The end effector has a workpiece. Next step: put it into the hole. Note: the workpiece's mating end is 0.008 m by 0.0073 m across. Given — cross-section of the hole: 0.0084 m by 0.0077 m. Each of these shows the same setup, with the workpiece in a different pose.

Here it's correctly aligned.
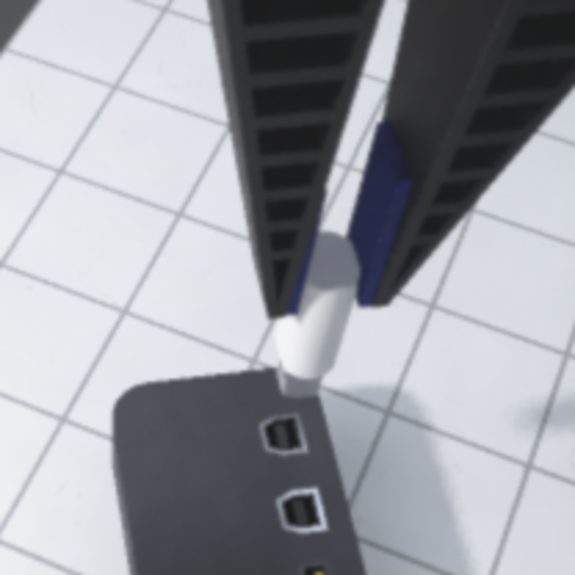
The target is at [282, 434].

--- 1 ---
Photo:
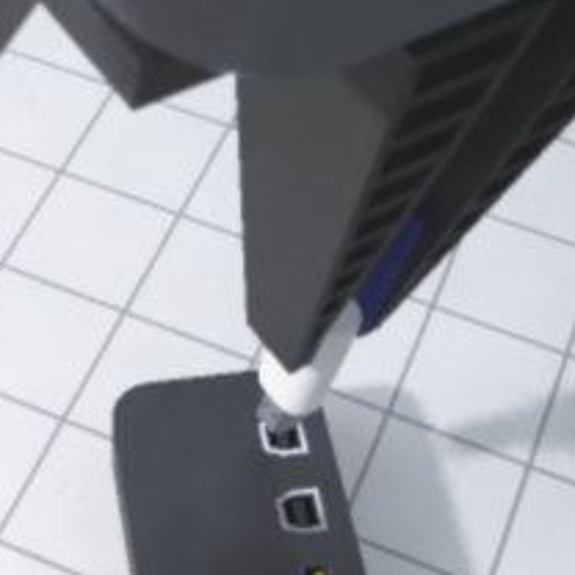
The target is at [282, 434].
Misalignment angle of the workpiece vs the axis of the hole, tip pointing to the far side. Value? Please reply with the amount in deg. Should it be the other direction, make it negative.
-2

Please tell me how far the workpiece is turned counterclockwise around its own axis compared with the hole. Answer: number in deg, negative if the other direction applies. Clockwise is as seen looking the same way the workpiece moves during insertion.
26

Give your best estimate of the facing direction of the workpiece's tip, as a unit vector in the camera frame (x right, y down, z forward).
[-0.13, 0.45, 0.88]

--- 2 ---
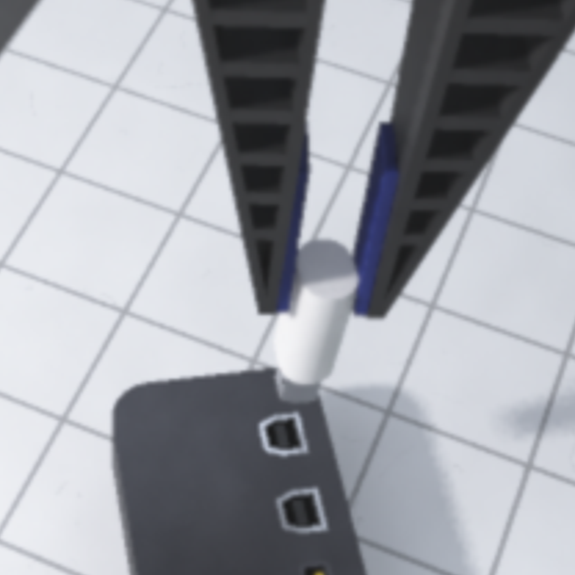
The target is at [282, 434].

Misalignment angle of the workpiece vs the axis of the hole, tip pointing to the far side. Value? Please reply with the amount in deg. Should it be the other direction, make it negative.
0

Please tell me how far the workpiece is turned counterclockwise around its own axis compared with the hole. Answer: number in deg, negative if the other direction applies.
0

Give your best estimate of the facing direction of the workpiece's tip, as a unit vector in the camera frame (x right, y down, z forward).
[-0.02, 0.45, 0.89]

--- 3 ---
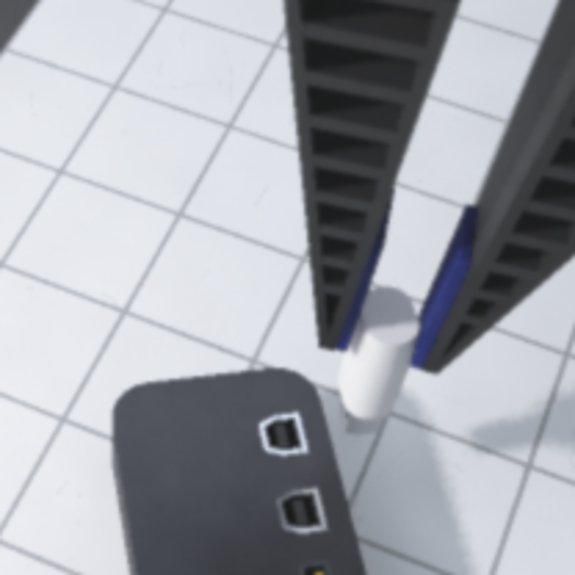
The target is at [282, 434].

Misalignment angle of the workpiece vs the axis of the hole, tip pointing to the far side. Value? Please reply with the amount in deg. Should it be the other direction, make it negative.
1

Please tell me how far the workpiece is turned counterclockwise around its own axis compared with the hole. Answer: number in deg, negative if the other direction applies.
0

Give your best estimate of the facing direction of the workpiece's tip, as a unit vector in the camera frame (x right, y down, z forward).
[0.02, 0.44, 0.90]
